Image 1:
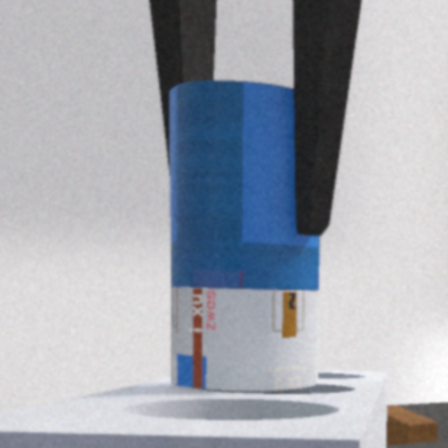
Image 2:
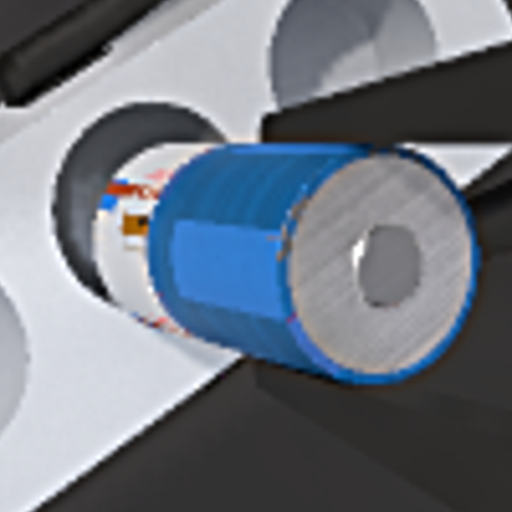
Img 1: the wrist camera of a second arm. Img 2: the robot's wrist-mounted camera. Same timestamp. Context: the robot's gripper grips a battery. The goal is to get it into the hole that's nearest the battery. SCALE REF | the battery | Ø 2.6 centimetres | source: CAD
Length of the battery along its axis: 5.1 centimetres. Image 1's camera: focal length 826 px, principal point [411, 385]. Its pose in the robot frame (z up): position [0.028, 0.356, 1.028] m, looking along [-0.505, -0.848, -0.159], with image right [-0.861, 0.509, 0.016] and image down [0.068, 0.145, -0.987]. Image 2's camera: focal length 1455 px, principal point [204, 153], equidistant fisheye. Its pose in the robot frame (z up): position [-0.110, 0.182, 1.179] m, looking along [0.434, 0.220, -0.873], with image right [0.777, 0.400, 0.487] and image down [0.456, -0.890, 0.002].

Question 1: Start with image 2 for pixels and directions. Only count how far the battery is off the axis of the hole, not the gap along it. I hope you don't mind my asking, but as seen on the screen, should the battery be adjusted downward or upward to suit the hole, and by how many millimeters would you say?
Upward, 3.2 mm

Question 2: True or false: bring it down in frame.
False

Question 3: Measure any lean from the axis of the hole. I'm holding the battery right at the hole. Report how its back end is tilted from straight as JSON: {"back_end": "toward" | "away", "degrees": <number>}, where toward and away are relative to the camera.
{"back_end": "away", "degrees": 2}

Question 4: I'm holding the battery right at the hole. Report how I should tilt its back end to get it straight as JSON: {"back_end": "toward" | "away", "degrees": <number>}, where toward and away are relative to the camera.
{"back_end": "toward", "degrees": 2}

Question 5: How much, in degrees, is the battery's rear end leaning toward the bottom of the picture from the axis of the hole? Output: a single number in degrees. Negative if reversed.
-2

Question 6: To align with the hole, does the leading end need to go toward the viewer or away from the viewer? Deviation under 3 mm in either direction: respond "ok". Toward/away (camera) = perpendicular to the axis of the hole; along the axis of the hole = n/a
Toward

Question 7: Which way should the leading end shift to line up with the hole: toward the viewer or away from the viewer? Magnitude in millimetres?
Toward, 4.8 mm
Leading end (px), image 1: [245, 383]
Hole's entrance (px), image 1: [277, 387]
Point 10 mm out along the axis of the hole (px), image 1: [278, 332]
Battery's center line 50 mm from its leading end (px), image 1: [247, 97]
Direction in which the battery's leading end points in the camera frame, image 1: [-0.03, 0.99, 0.12]
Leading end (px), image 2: [180, 237]
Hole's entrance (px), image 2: [152, 207]
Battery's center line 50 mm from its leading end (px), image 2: [384, 265]
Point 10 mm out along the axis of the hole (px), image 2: [181, 212]
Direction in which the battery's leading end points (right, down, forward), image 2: [-0.45, -0.01, 0.89]
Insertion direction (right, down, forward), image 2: [-0.42, -0.04, 0.91]
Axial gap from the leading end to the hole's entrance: 0.7 mm
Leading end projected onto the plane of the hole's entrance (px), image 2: [178, 236]
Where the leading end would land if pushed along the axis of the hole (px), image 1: [245, 387]

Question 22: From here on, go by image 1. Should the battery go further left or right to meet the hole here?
right
